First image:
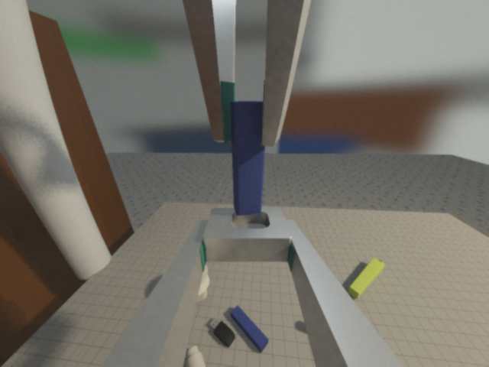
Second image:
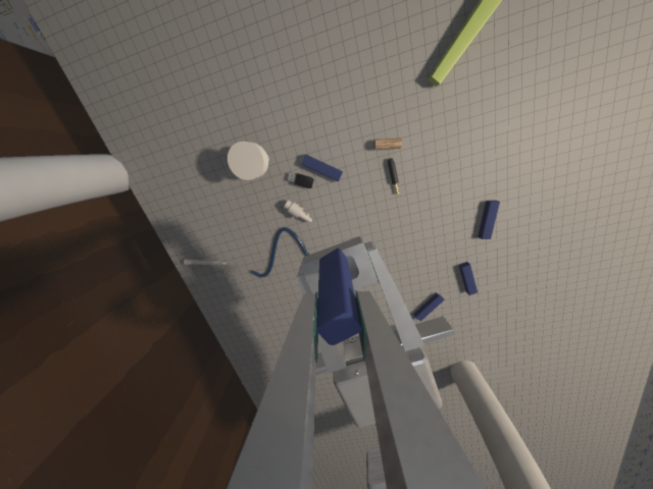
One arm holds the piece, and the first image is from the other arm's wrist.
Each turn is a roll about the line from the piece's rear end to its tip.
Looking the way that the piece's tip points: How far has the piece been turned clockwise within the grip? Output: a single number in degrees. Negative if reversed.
-31
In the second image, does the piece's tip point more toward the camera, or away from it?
away
